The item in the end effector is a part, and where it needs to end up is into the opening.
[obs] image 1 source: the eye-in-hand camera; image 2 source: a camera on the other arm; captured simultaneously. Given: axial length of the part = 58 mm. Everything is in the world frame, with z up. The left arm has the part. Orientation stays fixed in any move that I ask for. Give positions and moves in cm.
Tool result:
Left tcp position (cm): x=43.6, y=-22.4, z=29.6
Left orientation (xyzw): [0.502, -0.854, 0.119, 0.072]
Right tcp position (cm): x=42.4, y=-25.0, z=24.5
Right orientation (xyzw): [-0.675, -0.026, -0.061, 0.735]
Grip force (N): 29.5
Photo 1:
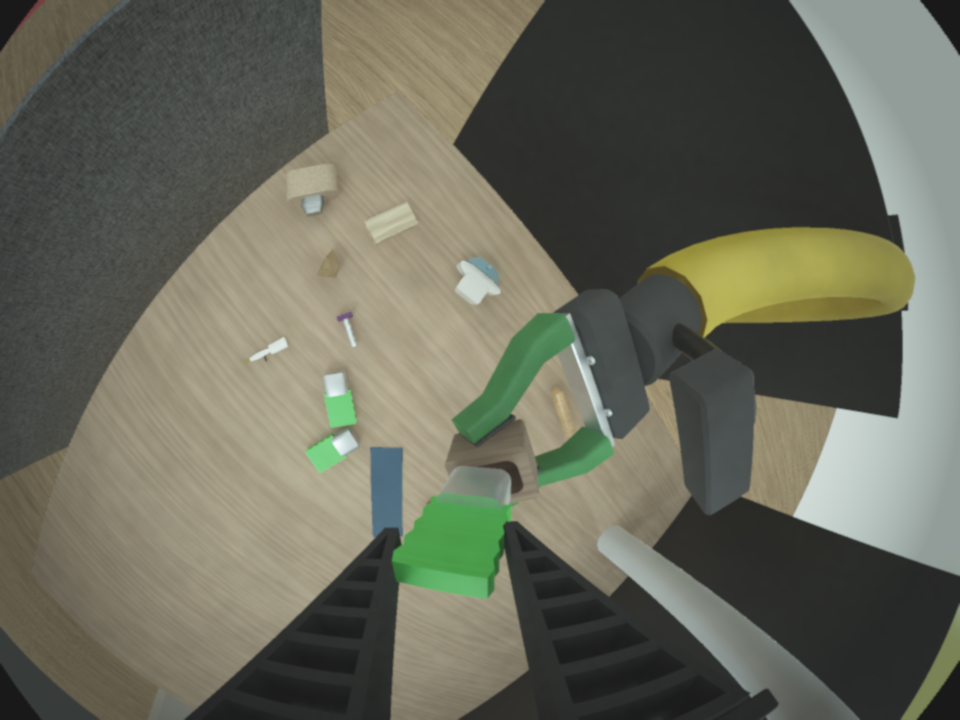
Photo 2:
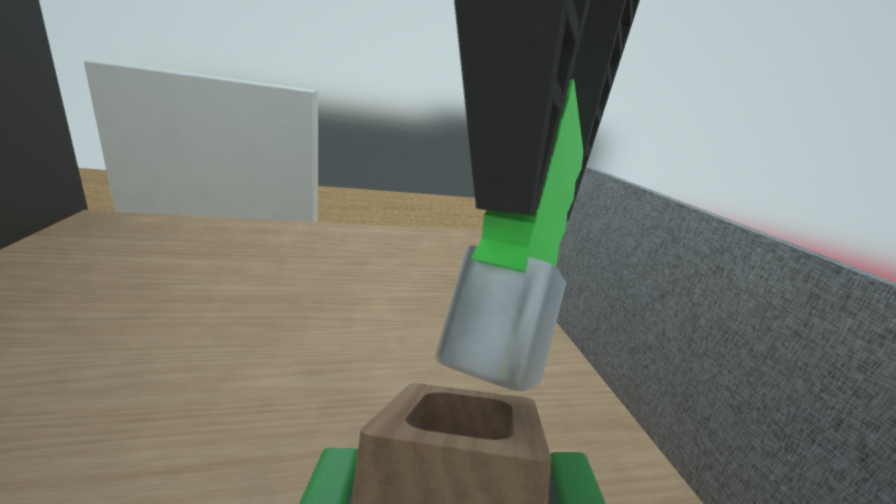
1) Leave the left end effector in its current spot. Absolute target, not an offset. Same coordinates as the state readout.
x=43.6, y=-22.4, z=29.6
